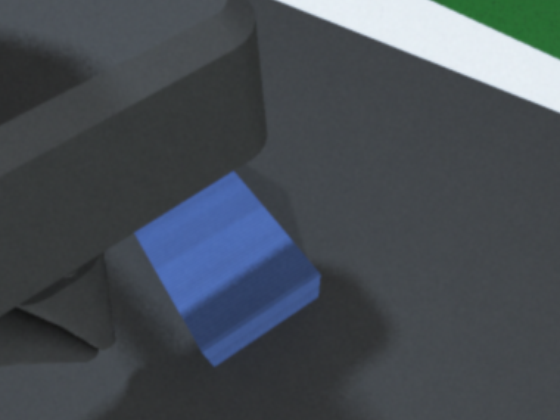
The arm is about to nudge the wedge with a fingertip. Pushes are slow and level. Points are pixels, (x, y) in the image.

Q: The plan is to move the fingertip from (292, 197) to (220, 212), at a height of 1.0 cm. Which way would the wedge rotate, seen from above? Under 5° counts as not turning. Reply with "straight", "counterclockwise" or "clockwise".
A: counterclockwise
